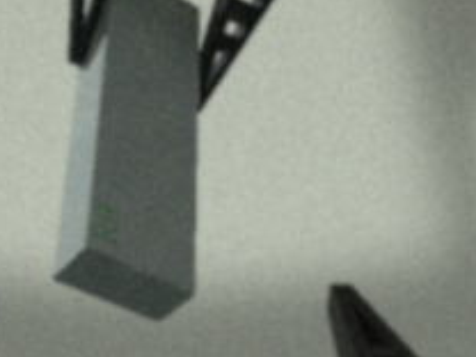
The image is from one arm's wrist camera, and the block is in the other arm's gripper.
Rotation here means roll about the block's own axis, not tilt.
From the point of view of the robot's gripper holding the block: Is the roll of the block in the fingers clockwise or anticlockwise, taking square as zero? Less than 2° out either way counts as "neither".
anticlockwise

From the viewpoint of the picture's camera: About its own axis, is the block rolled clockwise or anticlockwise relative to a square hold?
clockwise

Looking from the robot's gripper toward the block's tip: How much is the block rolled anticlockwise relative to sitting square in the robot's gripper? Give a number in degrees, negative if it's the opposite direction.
9

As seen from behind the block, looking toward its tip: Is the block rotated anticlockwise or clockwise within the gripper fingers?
anticlockwise
